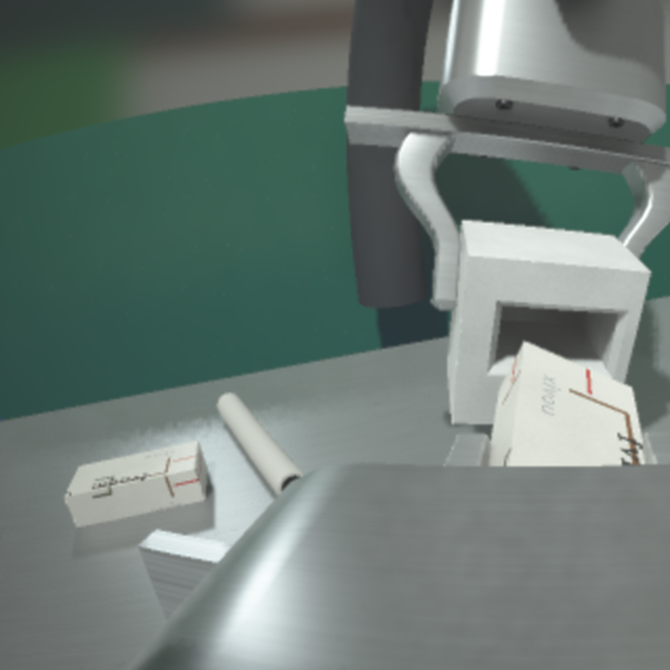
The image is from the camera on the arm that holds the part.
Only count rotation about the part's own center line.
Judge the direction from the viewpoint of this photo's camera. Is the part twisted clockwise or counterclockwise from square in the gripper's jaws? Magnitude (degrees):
Clockwise, 27 deg
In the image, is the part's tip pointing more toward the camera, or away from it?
Away
